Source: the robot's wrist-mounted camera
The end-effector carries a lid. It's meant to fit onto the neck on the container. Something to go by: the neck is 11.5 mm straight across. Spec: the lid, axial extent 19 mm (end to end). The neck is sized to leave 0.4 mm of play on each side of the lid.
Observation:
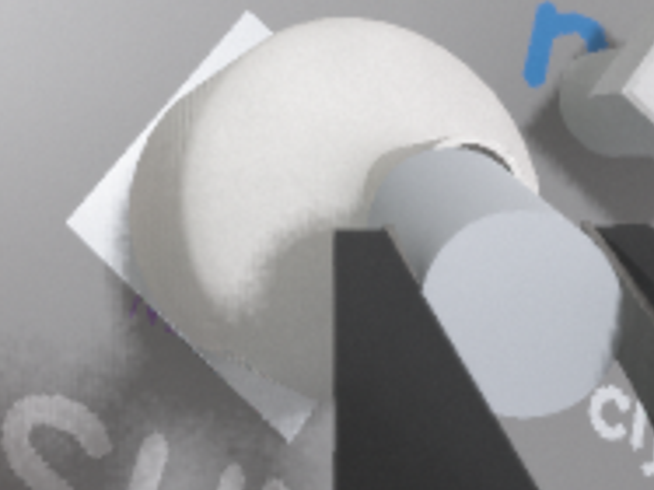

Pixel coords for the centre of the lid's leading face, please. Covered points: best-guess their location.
(449, 231)

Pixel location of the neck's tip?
(475, 190)

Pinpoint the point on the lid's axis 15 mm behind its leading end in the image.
(505, 295)

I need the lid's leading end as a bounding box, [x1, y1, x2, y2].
[366, 146, 533, 315]

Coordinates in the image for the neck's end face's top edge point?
(465, 133)

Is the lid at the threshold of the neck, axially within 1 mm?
no

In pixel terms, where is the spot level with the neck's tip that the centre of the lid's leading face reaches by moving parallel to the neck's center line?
(415, 231)

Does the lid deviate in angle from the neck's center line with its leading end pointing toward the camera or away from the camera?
away

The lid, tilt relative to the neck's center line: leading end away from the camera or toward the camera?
away

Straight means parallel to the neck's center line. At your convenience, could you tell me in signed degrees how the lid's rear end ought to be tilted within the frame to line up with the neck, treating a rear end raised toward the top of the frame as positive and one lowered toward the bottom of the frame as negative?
+18.7°

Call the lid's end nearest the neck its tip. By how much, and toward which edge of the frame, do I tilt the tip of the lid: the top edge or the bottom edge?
18.7° toward the bottom edge

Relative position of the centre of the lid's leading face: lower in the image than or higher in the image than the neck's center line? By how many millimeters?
lower, 4 mm

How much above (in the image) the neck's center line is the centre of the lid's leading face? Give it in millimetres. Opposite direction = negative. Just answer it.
-4

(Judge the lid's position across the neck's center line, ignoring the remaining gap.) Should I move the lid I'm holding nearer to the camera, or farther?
I should move it farther.

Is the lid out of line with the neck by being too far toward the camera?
Yes
